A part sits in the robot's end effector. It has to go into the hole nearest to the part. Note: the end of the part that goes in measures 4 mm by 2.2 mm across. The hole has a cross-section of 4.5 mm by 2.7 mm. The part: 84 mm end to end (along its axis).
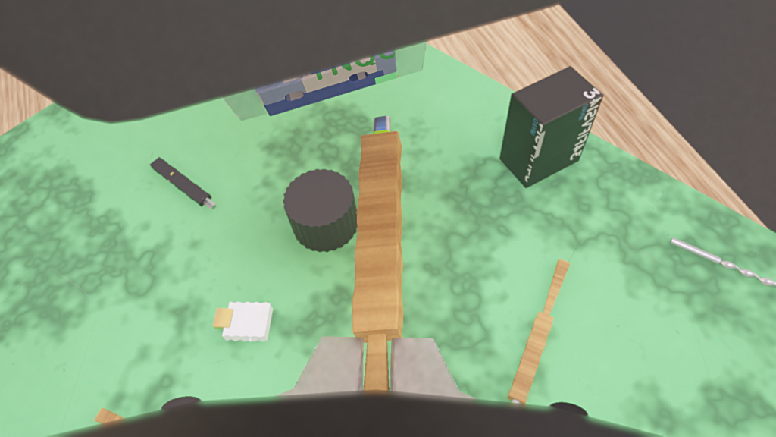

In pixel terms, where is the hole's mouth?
(358, 77)

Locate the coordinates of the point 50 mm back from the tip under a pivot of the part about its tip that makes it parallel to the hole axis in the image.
(454, 337)

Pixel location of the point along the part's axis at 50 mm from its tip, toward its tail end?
(377, 329)

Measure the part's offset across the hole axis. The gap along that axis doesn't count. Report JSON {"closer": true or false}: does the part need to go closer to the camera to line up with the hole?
{"closer": true}

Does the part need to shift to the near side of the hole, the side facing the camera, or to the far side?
near

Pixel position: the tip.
(381, 119)

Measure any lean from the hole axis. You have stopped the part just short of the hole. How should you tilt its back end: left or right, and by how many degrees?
Right, 14°

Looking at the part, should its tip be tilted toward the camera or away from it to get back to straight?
toward

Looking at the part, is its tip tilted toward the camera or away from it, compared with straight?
away

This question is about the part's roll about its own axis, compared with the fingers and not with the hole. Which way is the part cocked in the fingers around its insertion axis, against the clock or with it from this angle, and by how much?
Against the clock, 12°

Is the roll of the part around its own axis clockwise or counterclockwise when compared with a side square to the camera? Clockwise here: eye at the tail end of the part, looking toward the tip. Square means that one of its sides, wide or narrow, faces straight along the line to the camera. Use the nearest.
Counterclockwise

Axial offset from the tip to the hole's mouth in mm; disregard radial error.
12.1 mm

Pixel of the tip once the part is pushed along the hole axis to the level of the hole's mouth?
(367, 76)

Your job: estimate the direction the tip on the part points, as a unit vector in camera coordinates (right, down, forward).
[0.01, -0.81, 0.58]
